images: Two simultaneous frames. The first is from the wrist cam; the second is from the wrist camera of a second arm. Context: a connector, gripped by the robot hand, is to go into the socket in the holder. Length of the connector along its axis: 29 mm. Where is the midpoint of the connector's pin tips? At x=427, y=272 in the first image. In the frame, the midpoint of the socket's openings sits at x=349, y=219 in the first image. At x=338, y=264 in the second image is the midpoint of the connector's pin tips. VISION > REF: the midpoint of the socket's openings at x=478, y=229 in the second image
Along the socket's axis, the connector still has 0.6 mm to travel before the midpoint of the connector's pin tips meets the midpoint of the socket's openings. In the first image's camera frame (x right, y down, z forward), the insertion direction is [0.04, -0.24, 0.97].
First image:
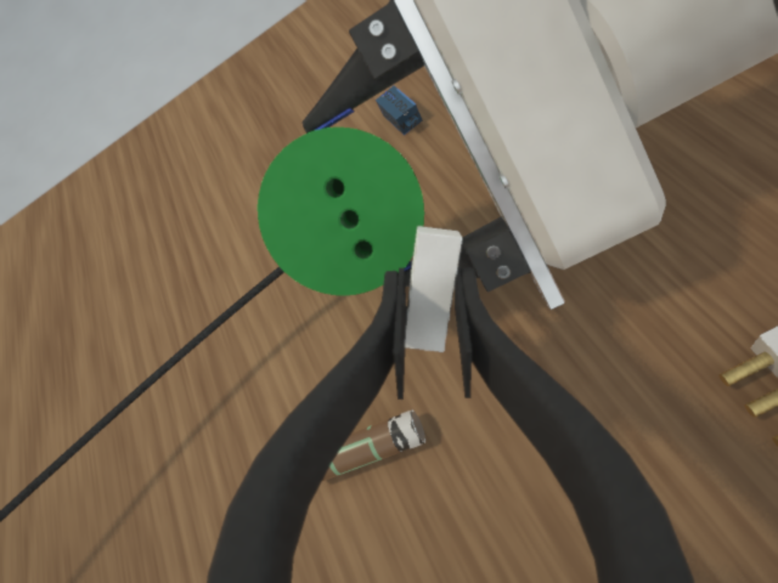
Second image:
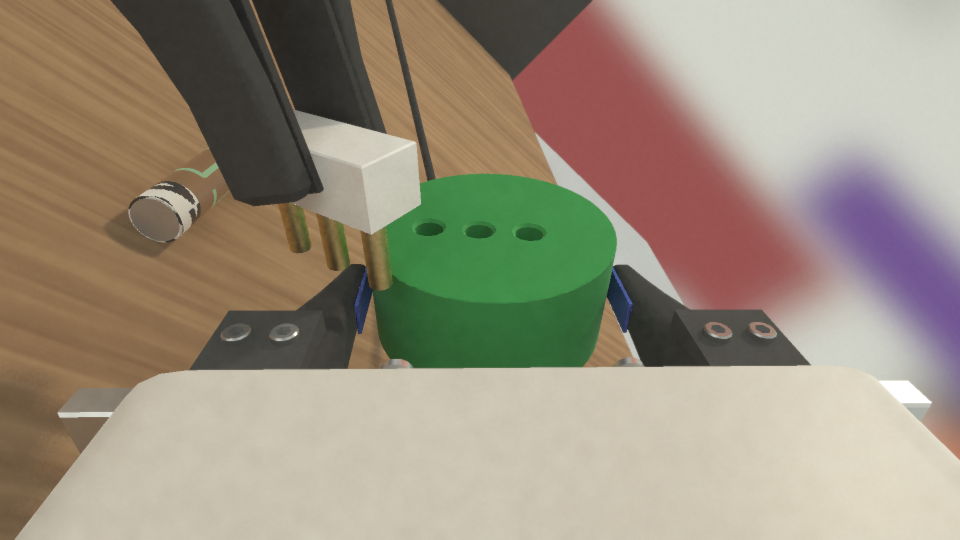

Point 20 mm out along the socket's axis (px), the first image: x=341, y=226
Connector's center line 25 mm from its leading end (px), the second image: x=316, y=151
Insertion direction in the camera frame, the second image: [-0.02, 0.82, 0.58]
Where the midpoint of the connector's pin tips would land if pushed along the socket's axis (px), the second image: x=339, y=266
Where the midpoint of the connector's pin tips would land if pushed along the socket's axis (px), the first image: x=427, y=271
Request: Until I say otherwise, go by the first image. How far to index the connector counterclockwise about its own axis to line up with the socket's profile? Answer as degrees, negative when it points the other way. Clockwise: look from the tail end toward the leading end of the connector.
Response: +31
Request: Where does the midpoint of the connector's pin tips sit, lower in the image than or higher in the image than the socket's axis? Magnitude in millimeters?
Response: Lower, 18.7 mm
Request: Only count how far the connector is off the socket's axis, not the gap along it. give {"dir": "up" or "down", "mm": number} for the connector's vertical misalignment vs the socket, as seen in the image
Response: {"dir": "down", "mm": 18.7}
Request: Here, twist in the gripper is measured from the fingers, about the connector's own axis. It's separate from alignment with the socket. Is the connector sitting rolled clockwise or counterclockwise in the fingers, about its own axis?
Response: Clockwise
